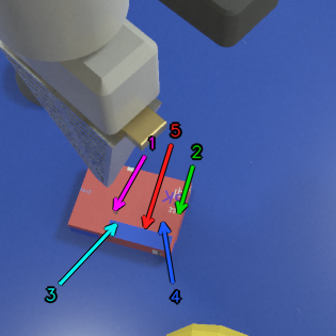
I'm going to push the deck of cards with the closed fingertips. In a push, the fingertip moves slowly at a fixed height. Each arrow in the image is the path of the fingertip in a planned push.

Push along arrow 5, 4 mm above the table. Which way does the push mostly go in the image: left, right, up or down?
down

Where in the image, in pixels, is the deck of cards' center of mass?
(130, 207)

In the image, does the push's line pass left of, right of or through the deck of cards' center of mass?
Right of it

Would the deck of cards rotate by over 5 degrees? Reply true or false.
true
